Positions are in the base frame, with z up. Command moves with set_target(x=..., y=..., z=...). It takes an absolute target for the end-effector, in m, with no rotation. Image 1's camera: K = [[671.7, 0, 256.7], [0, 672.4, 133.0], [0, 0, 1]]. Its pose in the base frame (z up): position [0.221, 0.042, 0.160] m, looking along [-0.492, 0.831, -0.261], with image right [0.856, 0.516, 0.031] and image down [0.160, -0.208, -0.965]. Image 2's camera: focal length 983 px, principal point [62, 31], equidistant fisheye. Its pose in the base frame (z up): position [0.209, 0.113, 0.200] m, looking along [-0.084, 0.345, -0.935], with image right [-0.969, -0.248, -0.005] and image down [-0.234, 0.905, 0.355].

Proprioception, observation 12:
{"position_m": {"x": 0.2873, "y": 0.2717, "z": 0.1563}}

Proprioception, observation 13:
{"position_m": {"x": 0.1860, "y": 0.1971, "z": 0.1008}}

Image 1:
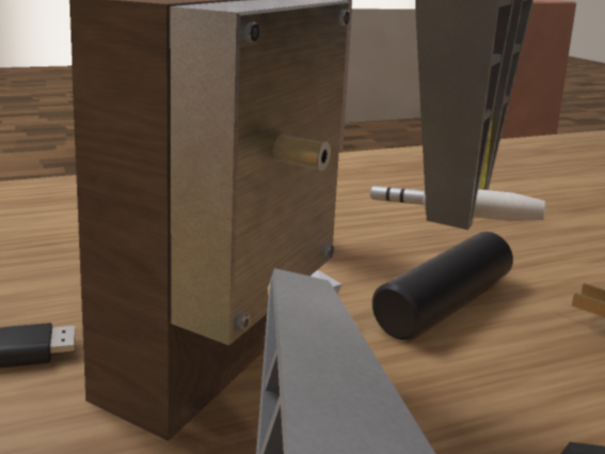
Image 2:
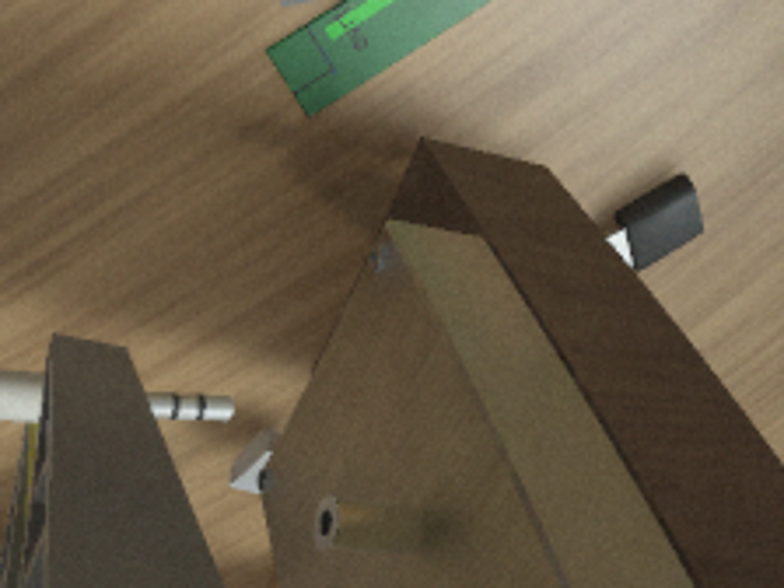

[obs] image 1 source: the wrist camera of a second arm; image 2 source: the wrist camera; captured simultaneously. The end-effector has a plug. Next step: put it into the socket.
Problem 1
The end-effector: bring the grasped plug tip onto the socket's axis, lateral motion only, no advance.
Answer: set_target(x=0.1860, y=0.2172, z=0.1011)
